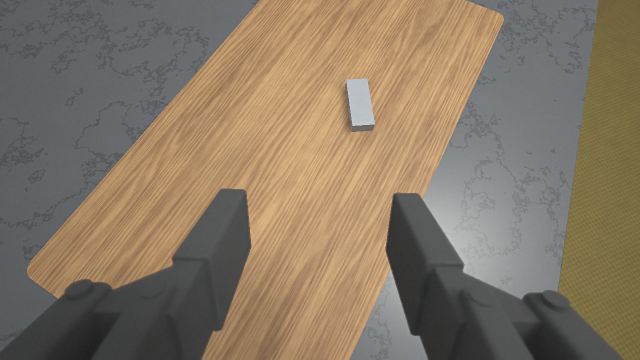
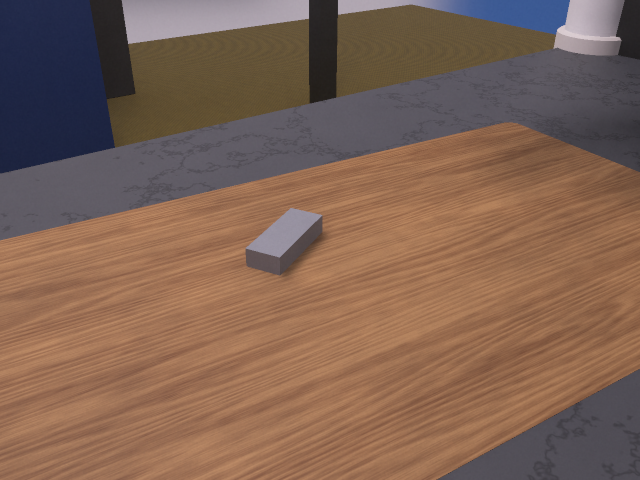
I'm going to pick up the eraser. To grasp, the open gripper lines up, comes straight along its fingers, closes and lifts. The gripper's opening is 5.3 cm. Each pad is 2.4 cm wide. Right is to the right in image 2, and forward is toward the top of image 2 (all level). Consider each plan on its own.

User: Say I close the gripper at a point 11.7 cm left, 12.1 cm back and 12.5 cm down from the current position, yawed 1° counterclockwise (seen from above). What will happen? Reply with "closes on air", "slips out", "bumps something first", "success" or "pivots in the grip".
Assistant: success

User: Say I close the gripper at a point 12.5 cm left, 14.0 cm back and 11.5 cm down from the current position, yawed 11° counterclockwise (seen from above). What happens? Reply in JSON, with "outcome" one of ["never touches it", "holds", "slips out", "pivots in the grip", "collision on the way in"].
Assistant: {"outcome": "never touches it"}

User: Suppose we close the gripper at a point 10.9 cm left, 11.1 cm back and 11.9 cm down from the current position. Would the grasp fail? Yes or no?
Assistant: Yes

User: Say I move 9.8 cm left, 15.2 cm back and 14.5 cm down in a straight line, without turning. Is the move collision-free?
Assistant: No

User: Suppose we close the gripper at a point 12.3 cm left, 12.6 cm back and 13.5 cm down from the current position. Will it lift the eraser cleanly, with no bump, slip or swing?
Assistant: No.

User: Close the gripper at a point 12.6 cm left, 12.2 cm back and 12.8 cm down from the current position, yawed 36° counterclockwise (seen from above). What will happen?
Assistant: A finger hits the eraser on the way in.

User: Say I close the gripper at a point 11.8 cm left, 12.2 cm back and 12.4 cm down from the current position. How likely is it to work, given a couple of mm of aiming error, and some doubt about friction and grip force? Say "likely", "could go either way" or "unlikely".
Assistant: could go either way
